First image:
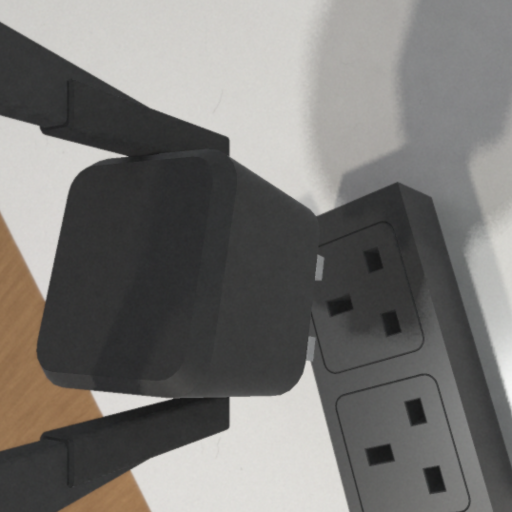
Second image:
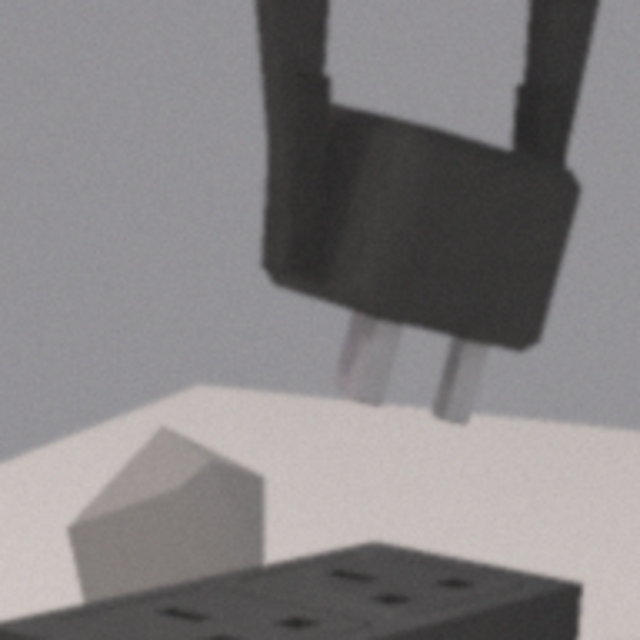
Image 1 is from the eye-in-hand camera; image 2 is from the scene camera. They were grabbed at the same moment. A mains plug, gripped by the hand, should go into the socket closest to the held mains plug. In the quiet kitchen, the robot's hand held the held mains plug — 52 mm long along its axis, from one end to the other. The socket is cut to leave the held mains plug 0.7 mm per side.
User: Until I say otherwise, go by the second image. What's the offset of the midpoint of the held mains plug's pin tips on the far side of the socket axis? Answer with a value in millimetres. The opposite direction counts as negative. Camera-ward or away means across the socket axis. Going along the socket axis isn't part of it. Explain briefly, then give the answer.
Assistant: The second image: tip at (376, 401), socket at (383, 582)
The first image: tip at (283, 307), socket at (357, 299)
Let g be the gap along the axis, d the offset away from the second image's camera, and s the offset to the right in the second image
s ≈ -3.9 mm
In the second image it looks 34.5 mm out along the axis: 0.98 g + 0.21 d = 34.5
In the first image it looks 1.2 mm across the axis (down is positive): -0.68 d - 0.74 s = 1.2
Solving: g = 34.7 mm, d = 2.5 mm
=> 2.5

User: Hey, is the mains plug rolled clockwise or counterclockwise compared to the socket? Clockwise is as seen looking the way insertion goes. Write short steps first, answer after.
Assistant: Across its tip, its midline runs from (319, 389) to (430, 412)
Matched to the socket, that would run from (335, 394) to (415, 407)
So it's rolled about 17° clockwise
=> Clockwise

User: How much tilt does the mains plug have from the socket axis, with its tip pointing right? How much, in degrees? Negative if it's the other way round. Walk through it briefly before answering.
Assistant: Tip at (376, 401)
50 mm back along its center line: (444, 146)
If it were straight, that would be at (394, 137)
The difference has a component of 50.9 px right
At about 5.31 px/mm, that's 50.9 / 5.31 = 9.6 mm
Its rear end leans asin(9.6 / 50) = 11° that way, so its tip points left
=> -11

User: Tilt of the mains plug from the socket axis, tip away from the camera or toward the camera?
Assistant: Toward
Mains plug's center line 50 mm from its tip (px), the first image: (131, 267)
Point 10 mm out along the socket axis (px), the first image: (342, 299)
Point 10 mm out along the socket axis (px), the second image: (387, 532)
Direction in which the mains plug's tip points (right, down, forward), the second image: [-0.26, 0.96, 0.12]
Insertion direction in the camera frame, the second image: [-0.08, 0.98, 0.20]
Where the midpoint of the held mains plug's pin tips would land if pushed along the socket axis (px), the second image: (363, 578)
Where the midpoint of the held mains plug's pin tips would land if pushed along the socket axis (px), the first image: (346, 303)
